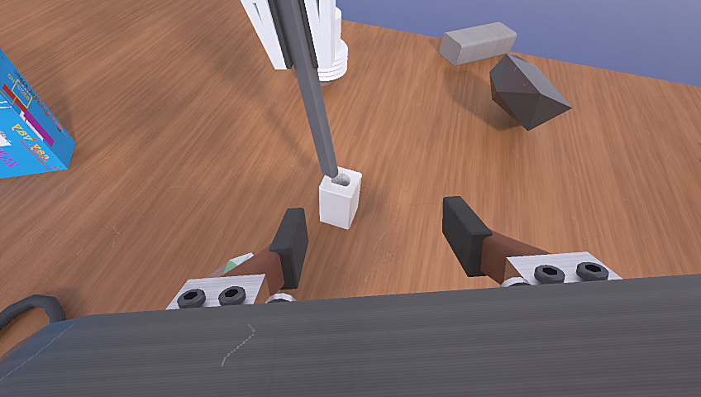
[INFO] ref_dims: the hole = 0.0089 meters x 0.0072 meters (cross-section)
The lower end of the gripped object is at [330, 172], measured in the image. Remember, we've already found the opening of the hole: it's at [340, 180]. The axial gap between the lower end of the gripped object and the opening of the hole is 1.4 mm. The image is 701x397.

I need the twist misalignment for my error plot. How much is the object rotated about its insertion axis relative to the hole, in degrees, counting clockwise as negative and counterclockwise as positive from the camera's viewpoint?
-21°
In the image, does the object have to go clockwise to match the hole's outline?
No.
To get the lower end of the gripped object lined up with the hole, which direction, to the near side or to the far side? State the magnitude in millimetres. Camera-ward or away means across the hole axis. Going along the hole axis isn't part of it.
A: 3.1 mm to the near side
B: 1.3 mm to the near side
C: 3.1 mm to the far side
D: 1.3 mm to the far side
A
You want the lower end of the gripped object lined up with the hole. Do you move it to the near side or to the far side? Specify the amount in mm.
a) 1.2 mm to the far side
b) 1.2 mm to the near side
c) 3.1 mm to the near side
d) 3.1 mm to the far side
c
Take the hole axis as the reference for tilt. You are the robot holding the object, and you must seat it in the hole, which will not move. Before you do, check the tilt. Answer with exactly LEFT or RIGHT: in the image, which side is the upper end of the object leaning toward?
LEFT
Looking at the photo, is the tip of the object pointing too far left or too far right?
It's pointing too far right.
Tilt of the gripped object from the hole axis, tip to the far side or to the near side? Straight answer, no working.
Near side
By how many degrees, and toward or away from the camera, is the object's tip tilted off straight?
2 degrees, toward the camera.
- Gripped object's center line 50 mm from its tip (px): [306, 73]
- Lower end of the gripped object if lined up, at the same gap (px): [340, 178]
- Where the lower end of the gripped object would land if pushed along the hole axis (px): [330, 174]
